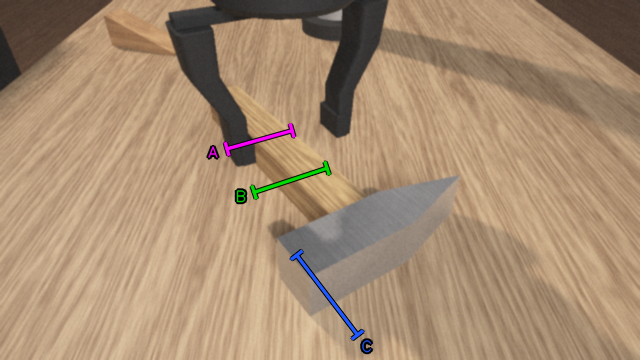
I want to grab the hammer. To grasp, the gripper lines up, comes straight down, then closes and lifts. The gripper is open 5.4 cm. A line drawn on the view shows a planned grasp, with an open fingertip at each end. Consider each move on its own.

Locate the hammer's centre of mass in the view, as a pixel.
(356, 229)

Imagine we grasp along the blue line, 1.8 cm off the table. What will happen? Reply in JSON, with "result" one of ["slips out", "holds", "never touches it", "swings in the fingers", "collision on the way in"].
{"result": "collision on the way in"}

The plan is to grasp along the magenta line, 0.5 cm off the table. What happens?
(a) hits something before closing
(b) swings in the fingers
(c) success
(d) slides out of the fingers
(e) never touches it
b
